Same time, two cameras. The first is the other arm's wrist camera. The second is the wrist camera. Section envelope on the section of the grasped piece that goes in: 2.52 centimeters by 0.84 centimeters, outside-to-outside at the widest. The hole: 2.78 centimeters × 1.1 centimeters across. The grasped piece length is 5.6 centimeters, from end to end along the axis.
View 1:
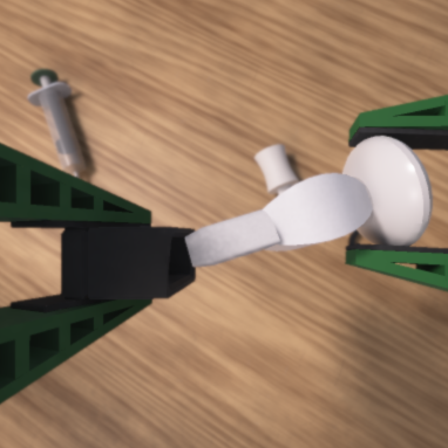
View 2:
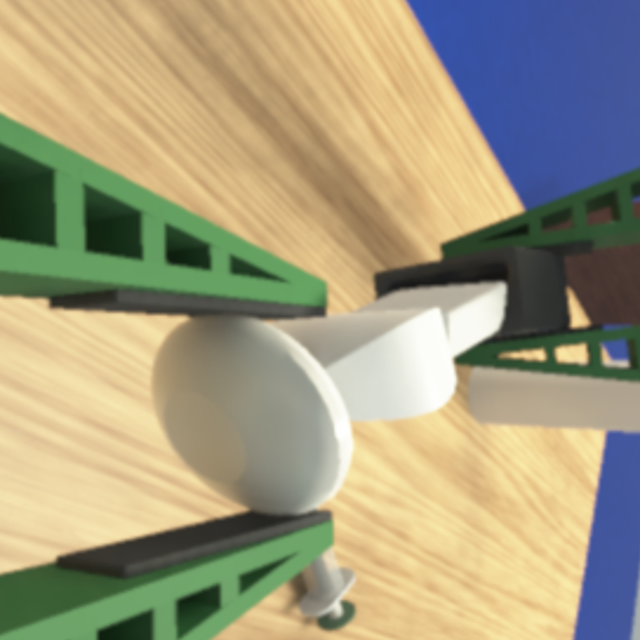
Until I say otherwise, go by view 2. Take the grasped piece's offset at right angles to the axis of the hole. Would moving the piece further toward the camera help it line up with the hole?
No
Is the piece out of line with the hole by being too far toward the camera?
Yes
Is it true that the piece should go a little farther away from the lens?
Yes
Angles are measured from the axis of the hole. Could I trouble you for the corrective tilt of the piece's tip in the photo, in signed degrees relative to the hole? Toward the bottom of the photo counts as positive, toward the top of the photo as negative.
+18°
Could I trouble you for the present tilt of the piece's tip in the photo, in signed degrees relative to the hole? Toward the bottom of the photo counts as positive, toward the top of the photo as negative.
-18°
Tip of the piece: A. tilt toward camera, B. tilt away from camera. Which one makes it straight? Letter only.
B
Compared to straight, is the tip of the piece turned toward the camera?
Yes
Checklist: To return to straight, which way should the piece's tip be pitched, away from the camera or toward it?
The tip should be pitched 7° away from the camera.
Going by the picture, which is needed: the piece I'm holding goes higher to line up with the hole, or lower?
higher
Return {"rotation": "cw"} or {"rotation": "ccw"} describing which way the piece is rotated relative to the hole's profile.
{"rotation": "cw"}
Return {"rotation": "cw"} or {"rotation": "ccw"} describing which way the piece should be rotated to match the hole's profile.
{"rotation": "ccw"}
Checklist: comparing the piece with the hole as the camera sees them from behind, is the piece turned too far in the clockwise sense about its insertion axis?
Yes
